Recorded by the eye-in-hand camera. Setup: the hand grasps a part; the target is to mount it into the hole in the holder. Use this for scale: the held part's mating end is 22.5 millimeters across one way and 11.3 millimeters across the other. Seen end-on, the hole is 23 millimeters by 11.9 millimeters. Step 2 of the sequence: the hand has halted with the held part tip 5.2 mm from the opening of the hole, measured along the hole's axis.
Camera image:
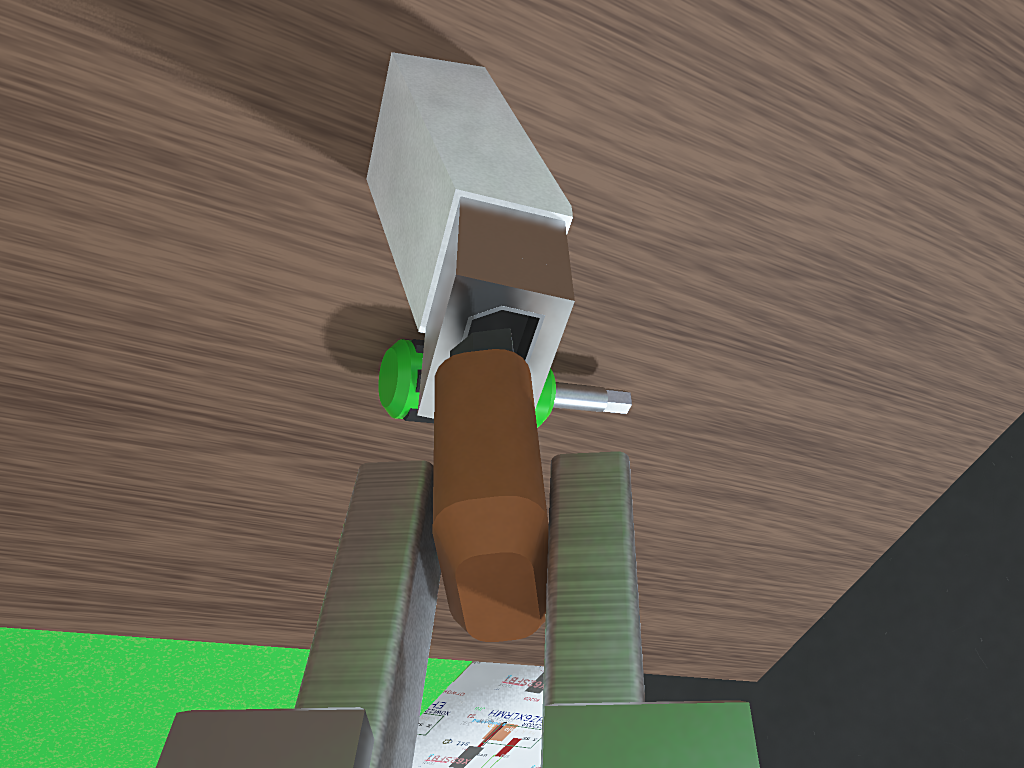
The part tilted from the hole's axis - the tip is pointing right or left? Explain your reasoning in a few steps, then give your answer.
Tip at [486, 380]
50 mm back along its center line: [498, 589]
If it were straight, that would be at [484, 590]
The difference has a component of 13.5 px right
At about 6.93 px/mm, that's 13.5 / 6.93 = 1.9 mm
Its tail end leans asin(1.9 / 50) = 2° that way, so its tip points left
Answer: left
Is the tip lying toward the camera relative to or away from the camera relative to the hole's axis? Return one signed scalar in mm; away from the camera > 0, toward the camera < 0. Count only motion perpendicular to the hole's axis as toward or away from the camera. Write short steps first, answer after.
Tip at [486, 380], hole at [492, 360]
Gap along the axis ≈ 5.2 mm
Pushed straight in, it lands at [486, 364]
Its miss has a component of 3.5 px away from the camera
Scale that way ≈ 4.27 px/mm
Offset = 3.5 / 4.27 = 0.8 mm
Answer: 0.8
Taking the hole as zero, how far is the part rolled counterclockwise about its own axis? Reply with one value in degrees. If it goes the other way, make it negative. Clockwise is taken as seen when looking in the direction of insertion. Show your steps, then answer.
Across its tip, its midline runs from [456, 384] to [516, 377]
Matched to the hole, that would run from [456, 375] to [516, 386]
So it's rolled about 21° counterclockwise
Answer: 21
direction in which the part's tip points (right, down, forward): [-0.05, -0.60, 0.79]
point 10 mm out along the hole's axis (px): [492, 393]
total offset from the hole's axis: 1.4 mm
